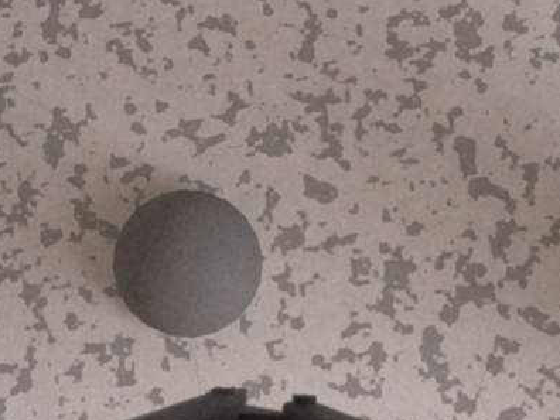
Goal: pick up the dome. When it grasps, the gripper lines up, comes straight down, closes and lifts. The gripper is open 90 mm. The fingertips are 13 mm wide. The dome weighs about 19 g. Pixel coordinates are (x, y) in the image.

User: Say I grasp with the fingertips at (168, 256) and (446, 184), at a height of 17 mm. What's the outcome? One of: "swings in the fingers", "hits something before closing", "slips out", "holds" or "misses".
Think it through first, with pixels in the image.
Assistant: Way in: a finger hits the dome at (163, 257).
Answer: hits something before closing
